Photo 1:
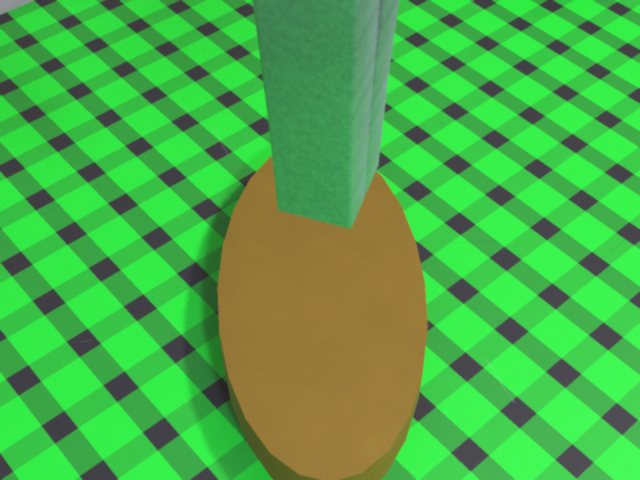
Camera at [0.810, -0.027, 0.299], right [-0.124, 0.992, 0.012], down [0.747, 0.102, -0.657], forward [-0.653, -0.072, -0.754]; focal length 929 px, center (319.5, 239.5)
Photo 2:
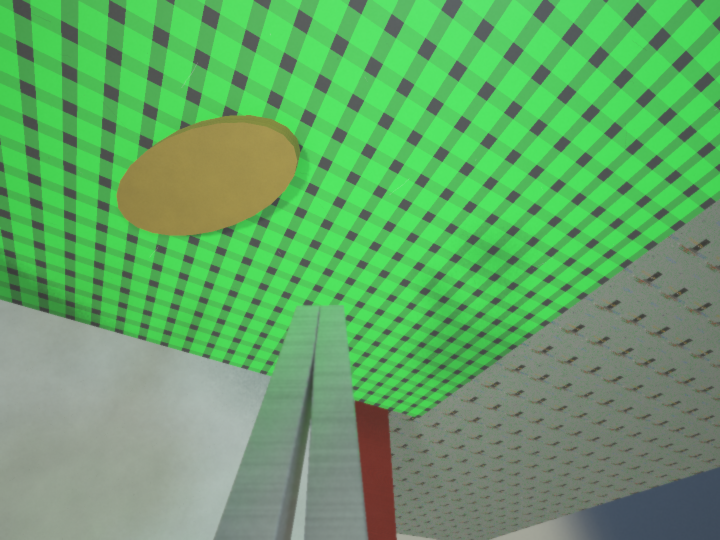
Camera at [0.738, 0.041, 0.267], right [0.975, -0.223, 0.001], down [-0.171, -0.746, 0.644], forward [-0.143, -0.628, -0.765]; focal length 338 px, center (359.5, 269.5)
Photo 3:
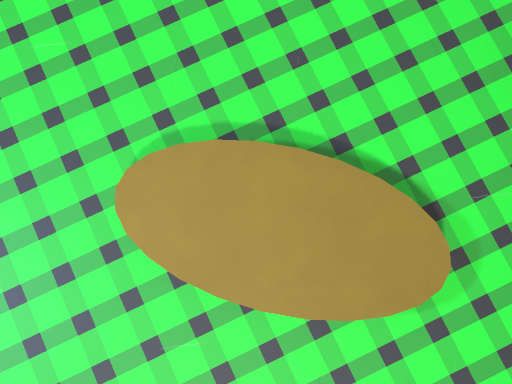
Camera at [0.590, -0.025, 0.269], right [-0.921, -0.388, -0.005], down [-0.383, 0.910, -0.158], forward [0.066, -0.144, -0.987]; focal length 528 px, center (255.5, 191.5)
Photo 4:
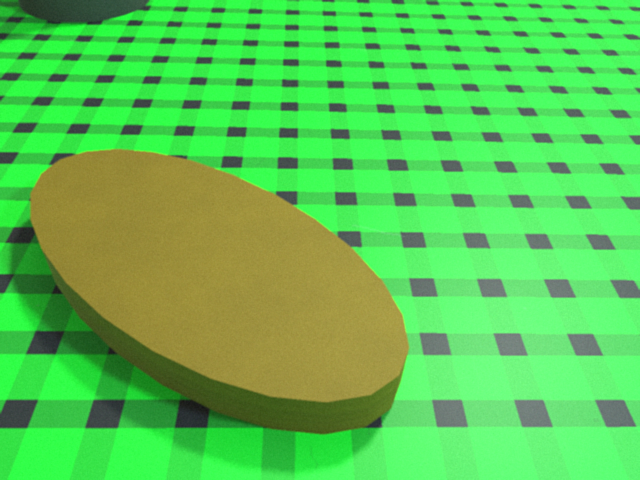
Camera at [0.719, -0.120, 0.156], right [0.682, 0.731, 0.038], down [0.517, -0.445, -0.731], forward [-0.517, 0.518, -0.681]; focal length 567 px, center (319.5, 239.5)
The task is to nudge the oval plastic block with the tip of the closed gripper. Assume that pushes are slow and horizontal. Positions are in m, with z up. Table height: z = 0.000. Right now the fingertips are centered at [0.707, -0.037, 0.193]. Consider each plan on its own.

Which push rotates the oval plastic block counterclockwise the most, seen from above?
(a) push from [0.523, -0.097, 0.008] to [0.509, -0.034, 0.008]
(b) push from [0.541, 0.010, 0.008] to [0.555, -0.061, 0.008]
(b)

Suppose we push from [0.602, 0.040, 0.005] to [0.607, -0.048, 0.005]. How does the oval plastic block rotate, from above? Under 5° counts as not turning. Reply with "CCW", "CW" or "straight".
CW

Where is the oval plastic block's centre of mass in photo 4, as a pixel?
[202, 266]

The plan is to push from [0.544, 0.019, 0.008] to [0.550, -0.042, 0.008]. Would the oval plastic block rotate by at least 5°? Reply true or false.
true

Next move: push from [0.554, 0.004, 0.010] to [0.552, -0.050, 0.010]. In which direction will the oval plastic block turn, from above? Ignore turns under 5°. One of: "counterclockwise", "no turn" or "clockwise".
counterclockwise

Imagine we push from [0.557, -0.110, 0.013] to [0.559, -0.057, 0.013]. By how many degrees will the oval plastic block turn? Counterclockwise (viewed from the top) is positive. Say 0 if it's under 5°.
-21

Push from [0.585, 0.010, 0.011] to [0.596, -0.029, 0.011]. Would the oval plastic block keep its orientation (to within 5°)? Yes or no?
No

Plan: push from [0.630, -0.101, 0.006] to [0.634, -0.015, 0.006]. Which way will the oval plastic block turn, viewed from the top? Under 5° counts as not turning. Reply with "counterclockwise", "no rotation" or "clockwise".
counterclockwise

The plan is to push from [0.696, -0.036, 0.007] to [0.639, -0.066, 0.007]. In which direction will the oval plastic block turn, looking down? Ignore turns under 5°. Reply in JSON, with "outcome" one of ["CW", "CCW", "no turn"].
{"outcome": "CW"}
